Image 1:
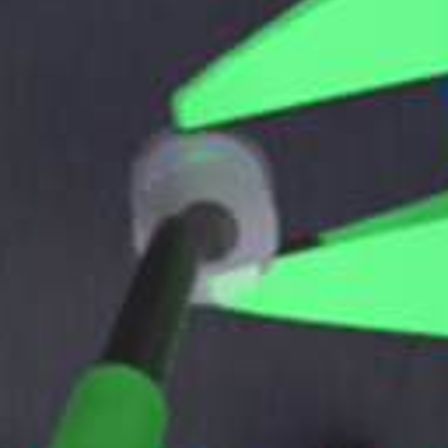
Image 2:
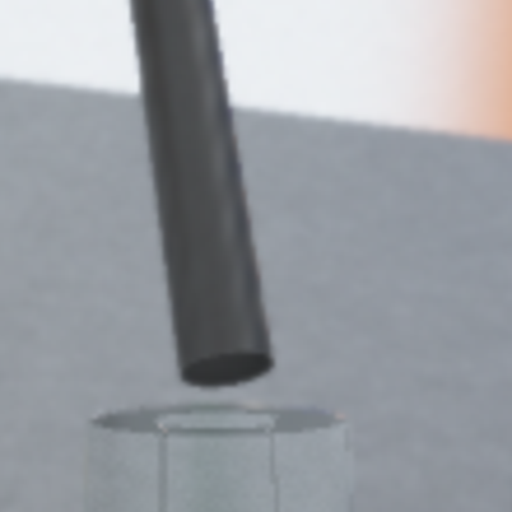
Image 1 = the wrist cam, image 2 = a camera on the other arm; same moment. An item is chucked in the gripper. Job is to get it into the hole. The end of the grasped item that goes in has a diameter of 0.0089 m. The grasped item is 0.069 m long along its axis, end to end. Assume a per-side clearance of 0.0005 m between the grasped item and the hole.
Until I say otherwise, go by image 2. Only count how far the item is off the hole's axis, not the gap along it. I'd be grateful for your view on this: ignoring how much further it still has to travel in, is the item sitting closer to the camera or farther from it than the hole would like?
farther
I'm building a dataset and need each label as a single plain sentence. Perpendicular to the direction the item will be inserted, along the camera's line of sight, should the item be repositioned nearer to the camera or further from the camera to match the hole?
It should be repositioned nearer to the camera.
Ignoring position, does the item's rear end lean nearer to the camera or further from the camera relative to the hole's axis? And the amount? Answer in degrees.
10.7 degrees further
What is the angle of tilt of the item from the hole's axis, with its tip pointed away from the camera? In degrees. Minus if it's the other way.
-10.7
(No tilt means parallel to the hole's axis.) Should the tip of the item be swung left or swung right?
It should be swung left.
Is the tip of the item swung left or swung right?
It's swung right.
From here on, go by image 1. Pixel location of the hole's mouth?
[205, 233]
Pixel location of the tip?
[178, 241]
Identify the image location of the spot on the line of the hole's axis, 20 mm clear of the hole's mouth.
[209, 274]
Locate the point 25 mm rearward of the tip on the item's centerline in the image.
[149, 323]
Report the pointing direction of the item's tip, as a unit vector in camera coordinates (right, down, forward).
[0.25, -0.24, 0.94]
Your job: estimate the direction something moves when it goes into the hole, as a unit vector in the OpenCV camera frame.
[0.09, -0.08, 0.99]
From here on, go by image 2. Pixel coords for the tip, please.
[227, 370]
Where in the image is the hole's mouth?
[218, 420]
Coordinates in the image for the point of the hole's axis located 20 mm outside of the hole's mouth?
[216, 200]
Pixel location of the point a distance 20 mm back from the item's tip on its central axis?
[197, 176]
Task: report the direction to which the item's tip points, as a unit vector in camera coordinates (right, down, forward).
[0.13, 0.84, -0.53]
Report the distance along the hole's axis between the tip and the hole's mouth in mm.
5.0 mm
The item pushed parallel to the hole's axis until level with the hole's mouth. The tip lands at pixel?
[227, 426]
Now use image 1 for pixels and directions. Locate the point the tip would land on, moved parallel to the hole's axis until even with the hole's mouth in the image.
[178, 231]
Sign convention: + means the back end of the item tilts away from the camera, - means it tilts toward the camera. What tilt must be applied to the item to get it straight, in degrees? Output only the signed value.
-8.9
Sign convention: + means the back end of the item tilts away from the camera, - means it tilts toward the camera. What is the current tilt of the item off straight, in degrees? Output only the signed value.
+8.9
